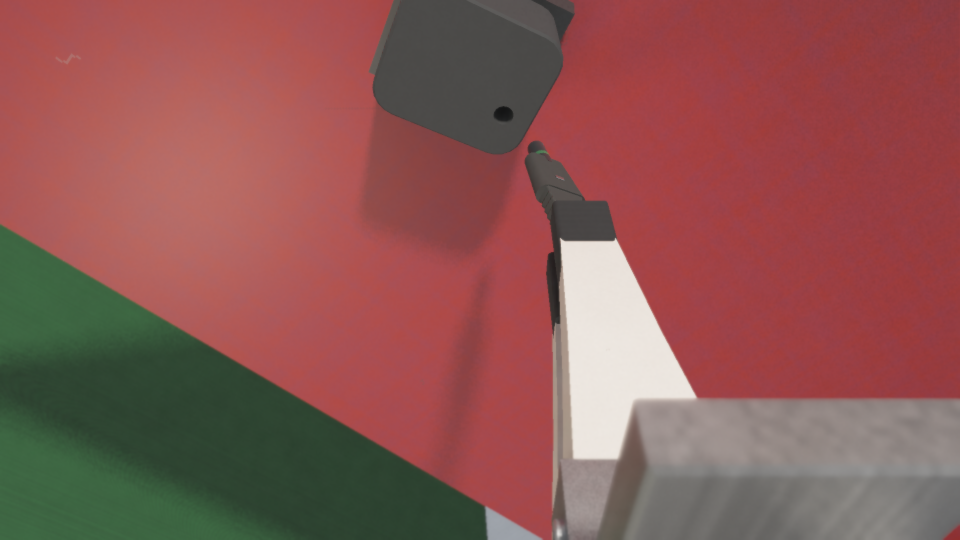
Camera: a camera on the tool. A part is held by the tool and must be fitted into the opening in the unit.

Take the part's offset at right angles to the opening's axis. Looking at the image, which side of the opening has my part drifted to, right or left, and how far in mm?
Right, 9.3 mm
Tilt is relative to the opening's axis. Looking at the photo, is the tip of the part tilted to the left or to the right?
To the left.
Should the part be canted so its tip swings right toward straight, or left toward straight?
Right
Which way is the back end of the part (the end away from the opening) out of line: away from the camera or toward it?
Toward it
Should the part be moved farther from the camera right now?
No
